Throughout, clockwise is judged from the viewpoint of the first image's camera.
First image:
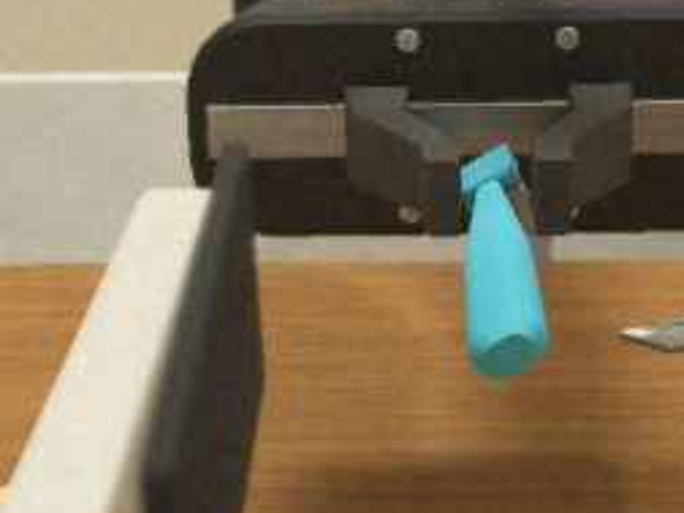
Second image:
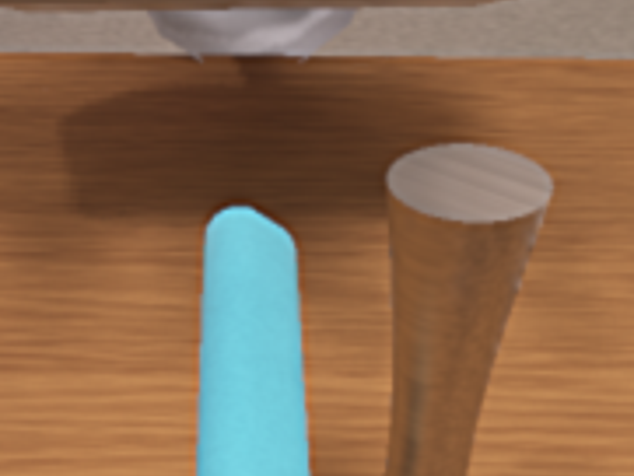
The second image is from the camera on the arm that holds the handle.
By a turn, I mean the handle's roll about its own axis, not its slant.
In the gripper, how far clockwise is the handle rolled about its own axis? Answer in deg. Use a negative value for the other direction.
-30
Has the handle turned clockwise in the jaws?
no
